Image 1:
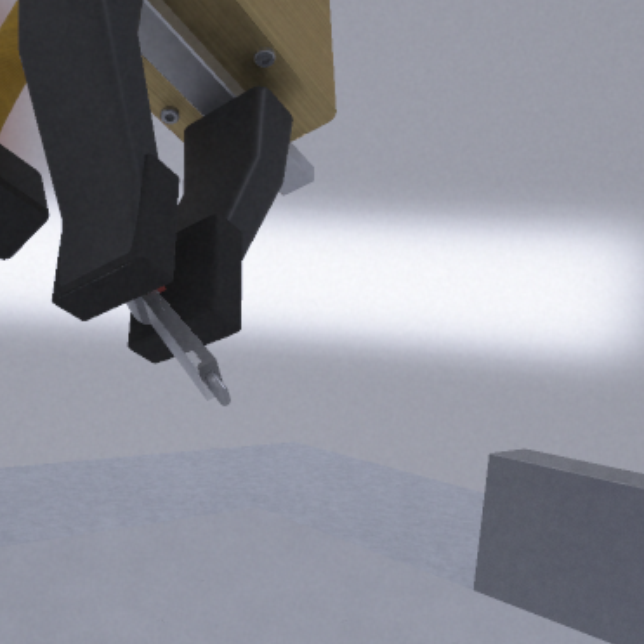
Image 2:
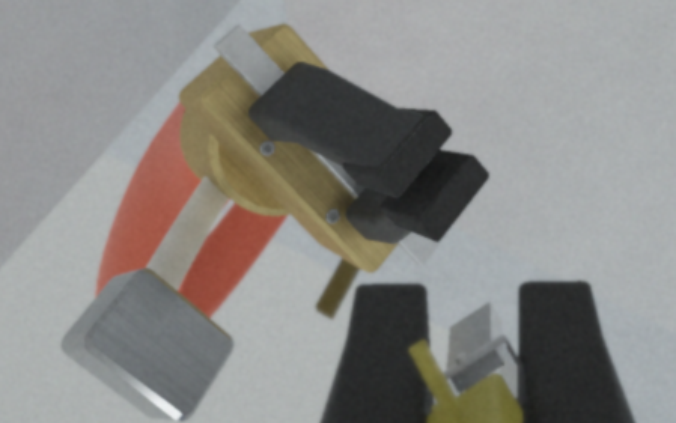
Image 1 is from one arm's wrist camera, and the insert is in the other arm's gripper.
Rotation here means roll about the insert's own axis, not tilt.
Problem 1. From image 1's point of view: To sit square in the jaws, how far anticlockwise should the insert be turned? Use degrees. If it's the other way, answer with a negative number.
29.9

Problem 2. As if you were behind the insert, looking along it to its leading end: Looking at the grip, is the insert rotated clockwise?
No

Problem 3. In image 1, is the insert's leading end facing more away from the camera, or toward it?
Toward

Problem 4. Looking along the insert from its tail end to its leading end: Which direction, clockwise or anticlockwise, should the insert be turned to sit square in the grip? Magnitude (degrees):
29.9° clockwise
